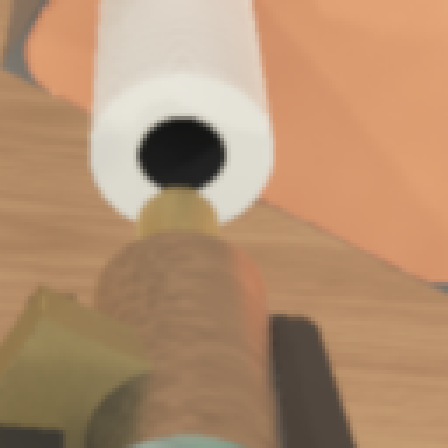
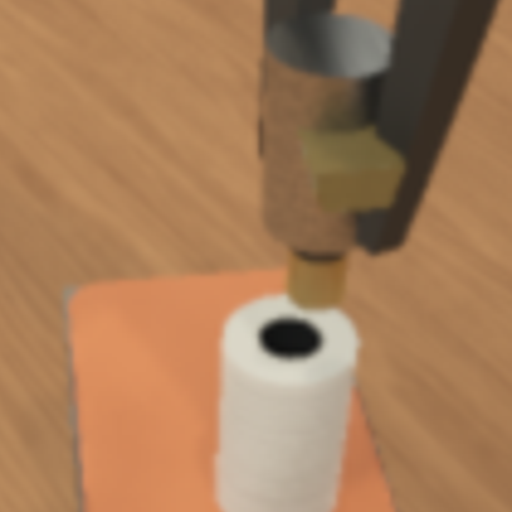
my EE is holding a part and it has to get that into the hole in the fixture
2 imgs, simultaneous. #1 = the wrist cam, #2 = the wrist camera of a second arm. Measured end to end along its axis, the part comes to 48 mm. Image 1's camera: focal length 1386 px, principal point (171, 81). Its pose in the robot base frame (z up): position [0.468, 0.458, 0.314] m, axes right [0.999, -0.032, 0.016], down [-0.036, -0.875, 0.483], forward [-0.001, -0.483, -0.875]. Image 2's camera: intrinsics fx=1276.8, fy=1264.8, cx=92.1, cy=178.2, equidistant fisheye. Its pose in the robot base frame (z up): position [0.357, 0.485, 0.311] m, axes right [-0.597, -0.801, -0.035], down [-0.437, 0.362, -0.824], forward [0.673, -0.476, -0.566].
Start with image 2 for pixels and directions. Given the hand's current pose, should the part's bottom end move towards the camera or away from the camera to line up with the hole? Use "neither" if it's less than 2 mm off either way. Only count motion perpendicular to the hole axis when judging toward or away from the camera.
towards
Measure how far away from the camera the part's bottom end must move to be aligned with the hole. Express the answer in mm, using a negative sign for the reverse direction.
-2.6
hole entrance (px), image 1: (182, 155)
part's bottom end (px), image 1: (178, 221)
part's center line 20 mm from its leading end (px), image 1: (181, 324)
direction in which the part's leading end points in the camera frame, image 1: [-0.01, -0.47, 0.88]
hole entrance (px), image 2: (290, 338)
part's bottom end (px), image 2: (315, 293)
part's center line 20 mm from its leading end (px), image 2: (322, 198)
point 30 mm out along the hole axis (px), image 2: (301, 196)
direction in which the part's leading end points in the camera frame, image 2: [0.05, 0.82, 0.58]
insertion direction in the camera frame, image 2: [0.04, 0.82, 0.57]
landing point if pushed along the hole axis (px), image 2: (311, 330)
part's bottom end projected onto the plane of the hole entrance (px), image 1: (176, 184)
